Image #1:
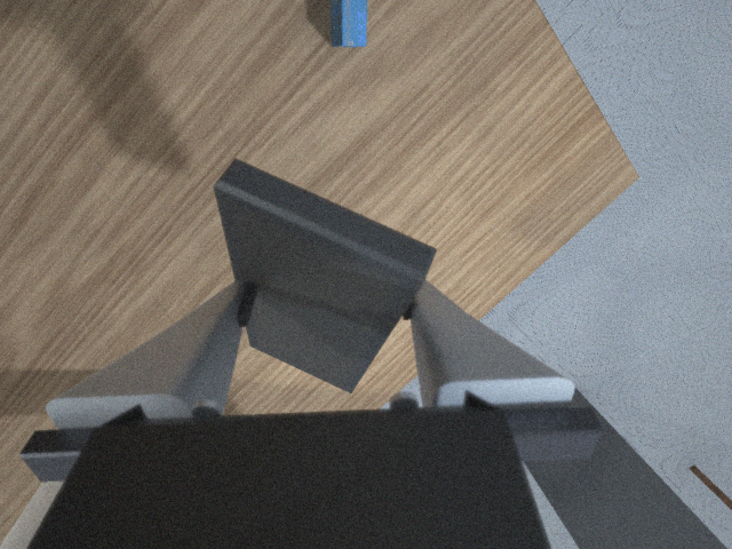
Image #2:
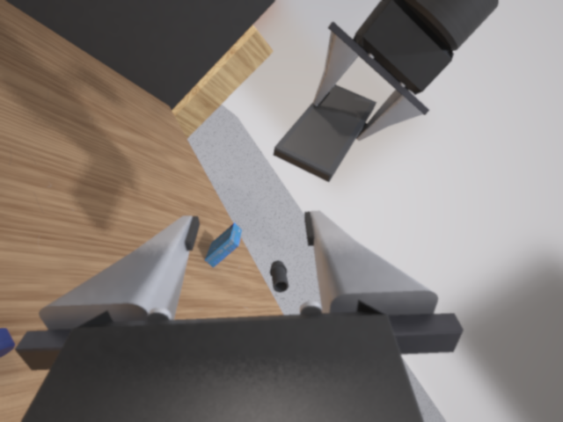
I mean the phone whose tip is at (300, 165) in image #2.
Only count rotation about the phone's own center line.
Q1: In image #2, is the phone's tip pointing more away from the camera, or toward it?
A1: Toward
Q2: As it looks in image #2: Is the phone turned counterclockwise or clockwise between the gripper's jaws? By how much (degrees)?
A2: Counterclockwise, 25°
